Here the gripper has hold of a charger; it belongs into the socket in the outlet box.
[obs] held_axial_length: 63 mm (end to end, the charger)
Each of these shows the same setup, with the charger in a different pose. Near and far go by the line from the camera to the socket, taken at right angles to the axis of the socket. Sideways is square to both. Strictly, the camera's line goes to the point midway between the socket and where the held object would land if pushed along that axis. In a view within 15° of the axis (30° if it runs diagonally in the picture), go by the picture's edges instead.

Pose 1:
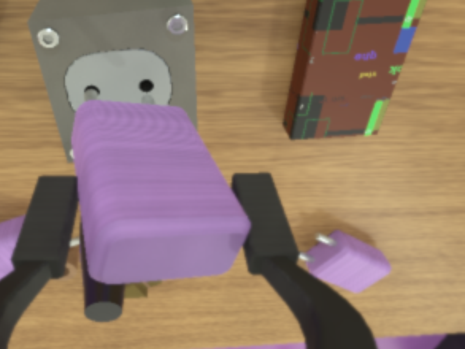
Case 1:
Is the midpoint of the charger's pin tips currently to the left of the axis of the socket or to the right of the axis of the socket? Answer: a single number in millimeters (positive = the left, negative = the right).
-0.1

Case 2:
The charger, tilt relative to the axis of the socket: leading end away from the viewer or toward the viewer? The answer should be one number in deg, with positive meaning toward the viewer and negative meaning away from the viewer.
-2

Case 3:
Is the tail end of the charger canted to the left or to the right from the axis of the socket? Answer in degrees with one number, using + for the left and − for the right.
-11

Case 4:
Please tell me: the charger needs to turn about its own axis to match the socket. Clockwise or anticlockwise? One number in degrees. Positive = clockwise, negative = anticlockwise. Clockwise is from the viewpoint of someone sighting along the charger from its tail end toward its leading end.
-19

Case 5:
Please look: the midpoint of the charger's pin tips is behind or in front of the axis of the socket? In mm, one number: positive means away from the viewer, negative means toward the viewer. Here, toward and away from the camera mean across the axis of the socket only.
-2.3

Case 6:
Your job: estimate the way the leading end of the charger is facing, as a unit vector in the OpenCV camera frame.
[-0.27, -0.53, 0.81]

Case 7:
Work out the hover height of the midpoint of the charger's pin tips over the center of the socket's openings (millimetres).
8.9

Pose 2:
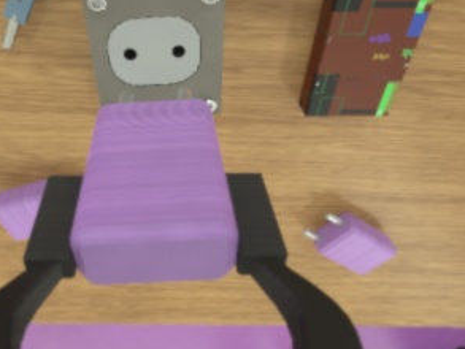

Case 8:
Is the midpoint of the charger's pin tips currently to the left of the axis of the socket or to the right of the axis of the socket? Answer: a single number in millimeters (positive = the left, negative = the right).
-0.1

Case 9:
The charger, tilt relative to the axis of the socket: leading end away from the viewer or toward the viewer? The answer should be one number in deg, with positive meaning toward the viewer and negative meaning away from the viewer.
0

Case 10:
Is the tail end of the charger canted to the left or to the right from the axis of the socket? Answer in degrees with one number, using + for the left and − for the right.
0

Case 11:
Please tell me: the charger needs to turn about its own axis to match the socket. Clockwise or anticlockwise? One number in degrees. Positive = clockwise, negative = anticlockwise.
0

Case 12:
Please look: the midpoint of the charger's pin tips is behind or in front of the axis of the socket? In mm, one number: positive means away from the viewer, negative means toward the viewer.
0.2

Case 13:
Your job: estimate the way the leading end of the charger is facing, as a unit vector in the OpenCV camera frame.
[-0.01, -0.56, 0.83]

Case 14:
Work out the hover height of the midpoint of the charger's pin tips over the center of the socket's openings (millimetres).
29.7

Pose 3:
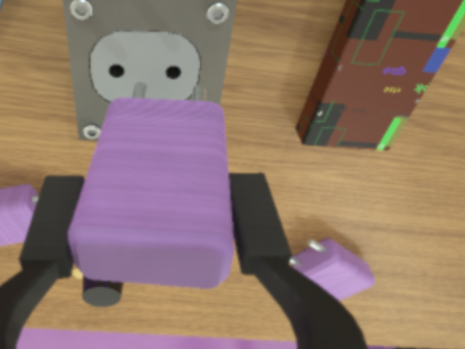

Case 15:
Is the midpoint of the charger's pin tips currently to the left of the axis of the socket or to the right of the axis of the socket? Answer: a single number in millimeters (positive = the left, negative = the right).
-8.1

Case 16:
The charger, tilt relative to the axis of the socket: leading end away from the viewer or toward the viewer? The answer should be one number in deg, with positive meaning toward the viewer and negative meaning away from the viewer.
0

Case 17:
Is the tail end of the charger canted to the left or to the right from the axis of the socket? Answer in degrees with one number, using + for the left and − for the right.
6

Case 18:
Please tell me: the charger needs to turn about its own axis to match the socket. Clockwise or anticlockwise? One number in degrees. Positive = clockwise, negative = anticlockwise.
2

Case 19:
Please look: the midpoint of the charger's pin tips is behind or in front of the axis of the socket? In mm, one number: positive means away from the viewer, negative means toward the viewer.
2.5

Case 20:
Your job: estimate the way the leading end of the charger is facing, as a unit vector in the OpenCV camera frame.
[0.08, -0.60, 0.79]

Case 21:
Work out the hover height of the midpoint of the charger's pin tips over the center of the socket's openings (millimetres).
6.3

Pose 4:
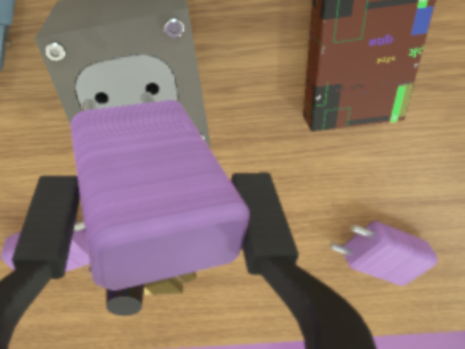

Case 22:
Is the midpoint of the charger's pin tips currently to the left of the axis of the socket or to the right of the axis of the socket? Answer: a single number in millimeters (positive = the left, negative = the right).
2.8

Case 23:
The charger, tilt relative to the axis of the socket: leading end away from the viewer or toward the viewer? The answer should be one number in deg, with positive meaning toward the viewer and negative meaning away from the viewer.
-5

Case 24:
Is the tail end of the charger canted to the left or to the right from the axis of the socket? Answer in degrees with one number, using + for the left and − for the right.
-14

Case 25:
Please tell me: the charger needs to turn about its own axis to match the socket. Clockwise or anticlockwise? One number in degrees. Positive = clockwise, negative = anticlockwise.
-13

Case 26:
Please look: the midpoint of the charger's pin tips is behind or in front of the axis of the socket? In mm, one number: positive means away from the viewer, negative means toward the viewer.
-5.3

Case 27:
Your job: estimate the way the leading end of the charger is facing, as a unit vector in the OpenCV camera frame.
[-0.27, -0.50, 0.82]

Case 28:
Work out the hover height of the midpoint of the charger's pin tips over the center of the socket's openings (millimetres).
13.2

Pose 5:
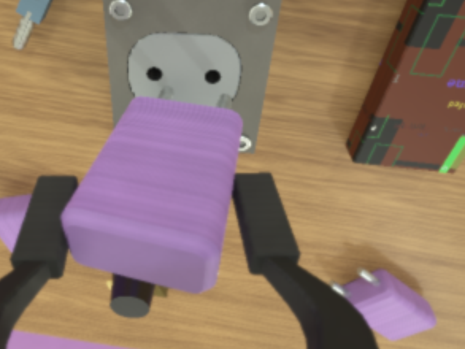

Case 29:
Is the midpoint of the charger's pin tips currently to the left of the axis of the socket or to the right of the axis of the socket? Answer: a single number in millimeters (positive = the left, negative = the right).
-4.6

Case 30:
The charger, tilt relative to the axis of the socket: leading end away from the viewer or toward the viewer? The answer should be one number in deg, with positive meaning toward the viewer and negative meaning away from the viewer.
0

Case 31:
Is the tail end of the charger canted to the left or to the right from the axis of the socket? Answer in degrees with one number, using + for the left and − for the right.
10

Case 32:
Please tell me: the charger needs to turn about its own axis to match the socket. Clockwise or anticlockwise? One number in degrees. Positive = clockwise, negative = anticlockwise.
0

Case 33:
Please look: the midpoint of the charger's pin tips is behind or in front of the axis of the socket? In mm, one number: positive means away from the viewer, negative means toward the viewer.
5.1

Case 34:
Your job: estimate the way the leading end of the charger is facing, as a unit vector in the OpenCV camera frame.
[0.26, -0.55, 0.79]

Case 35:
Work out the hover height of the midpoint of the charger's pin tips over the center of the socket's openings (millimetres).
3.0

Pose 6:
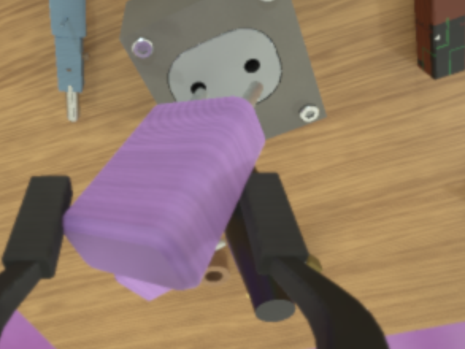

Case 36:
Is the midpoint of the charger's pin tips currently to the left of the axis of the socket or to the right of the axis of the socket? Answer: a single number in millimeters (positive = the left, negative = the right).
0.0

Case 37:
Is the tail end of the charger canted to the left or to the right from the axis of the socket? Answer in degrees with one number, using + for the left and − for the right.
30

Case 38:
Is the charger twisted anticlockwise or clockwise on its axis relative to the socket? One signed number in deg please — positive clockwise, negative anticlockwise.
0

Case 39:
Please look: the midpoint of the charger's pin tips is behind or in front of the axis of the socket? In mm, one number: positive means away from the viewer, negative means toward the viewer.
-0.2

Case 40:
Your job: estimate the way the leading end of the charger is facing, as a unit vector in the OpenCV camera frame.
[0.47, -0.58, 0.66]

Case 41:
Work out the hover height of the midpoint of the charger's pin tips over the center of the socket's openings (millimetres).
8.5

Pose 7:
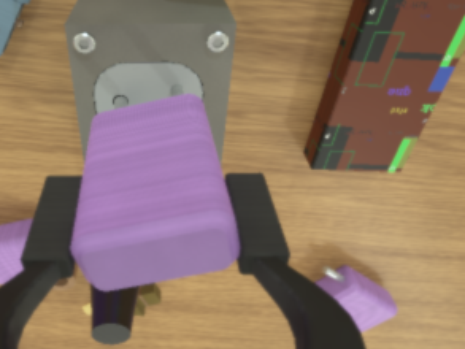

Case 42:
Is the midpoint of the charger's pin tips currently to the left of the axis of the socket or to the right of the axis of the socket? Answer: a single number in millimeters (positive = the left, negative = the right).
0.0

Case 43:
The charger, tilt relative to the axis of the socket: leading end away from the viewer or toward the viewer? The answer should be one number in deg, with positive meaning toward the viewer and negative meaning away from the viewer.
0

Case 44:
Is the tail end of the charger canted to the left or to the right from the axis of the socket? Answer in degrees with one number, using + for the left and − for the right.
-2

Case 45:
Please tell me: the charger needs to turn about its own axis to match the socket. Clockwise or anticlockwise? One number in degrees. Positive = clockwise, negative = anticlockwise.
13

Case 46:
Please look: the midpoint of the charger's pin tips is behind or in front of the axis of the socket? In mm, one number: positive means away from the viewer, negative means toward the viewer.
-3.3

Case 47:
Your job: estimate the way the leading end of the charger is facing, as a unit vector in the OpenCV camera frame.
[-0.06, -0.55, 0.84]

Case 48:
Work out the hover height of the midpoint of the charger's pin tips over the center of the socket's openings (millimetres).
1.4

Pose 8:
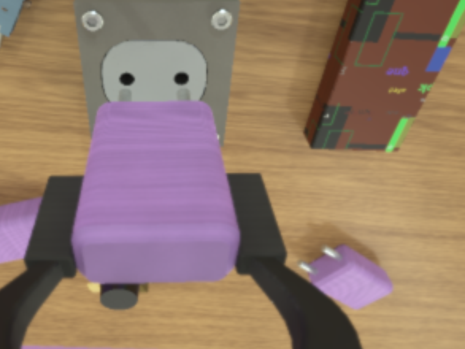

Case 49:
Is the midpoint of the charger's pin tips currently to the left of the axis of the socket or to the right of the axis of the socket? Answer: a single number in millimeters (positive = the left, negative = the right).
0.0

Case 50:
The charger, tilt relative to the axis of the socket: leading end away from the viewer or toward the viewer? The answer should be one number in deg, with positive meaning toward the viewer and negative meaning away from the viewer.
0

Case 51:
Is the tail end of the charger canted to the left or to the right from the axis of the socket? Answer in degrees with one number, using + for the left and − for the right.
0

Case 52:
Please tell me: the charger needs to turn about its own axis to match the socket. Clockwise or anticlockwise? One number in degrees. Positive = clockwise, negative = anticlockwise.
0

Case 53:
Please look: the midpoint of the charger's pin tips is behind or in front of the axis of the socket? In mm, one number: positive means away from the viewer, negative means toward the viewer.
0.0

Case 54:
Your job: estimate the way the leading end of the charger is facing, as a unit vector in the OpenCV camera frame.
[-0.02, -0.56, 0.83]

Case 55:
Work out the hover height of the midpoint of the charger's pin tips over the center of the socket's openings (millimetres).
9.2
